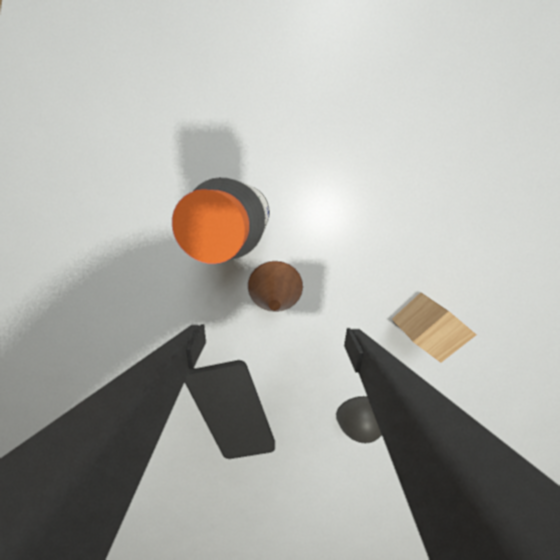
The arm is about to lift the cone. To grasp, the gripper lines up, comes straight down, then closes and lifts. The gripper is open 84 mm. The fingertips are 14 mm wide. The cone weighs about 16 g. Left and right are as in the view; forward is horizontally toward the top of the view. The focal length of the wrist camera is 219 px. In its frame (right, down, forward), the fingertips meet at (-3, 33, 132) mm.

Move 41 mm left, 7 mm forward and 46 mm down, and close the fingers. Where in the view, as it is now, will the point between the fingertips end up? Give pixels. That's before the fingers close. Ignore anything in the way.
(223, 292)

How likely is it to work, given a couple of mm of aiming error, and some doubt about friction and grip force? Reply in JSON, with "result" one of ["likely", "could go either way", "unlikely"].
{"result": "unlikely"}
